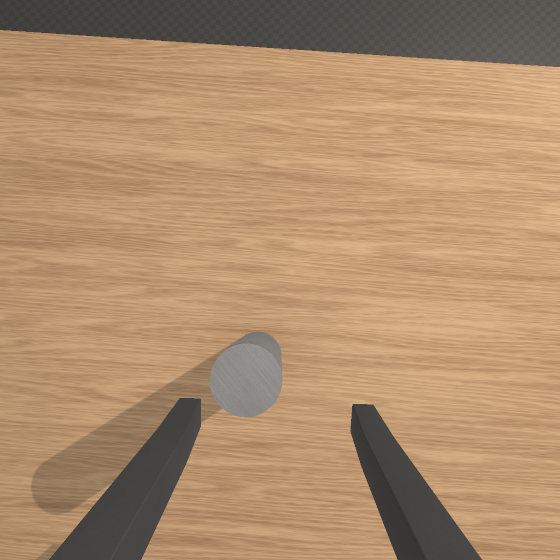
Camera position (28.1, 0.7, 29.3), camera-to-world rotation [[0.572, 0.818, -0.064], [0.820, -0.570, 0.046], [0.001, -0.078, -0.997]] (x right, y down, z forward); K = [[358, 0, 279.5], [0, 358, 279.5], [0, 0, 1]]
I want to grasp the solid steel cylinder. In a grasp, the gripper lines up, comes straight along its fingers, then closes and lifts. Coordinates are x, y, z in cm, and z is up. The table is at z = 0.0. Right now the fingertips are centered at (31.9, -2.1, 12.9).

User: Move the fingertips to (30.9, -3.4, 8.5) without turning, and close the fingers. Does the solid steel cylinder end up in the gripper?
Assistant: Yes

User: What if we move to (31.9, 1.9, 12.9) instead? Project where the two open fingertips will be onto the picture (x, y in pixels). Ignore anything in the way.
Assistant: (276, 359) and (424, 364)

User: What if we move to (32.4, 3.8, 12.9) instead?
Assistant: (316, 345) and (464, 350)

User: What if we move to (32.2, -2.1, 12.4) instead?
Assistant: (207, 415) and (353, 420)
